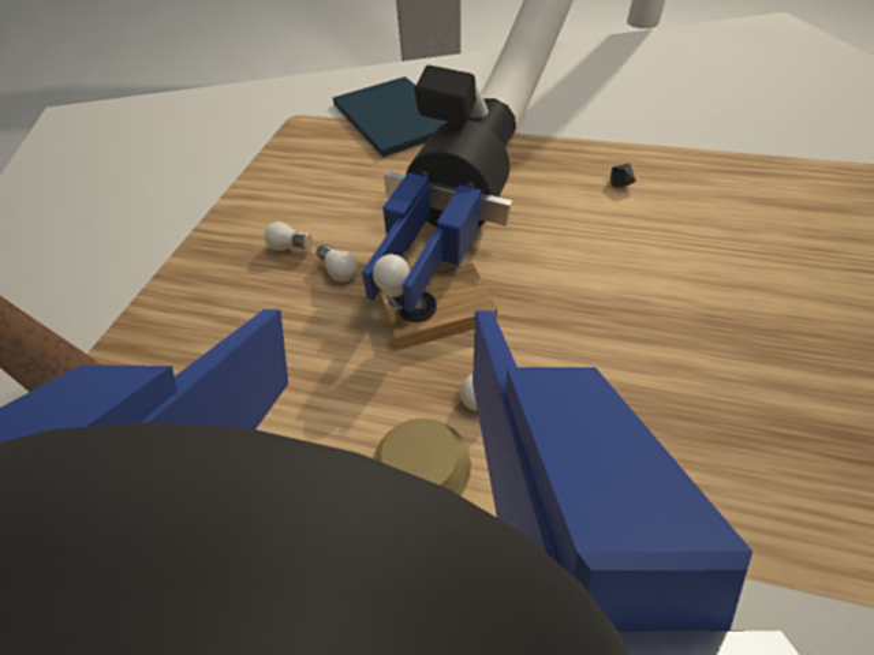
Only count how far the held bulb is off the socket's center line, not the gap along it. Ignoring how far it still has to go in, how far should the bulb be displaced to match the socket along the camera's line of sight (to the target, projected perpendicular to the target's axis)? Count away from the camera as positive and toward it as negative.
+3.0 mm

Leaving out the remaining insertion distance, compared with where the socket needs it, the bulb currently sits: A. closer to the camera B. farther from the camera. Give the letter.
A

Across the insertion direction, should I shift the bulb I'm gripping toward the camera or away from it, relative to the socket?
I should shift it away from the camera.

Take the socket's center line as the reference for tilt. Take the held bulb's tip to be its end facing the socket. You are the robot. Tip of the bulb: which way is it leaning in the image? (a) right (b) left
a

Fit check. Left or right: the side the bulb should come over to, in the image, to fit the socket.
Right

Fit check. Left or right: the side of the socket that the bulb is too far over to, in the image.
Left
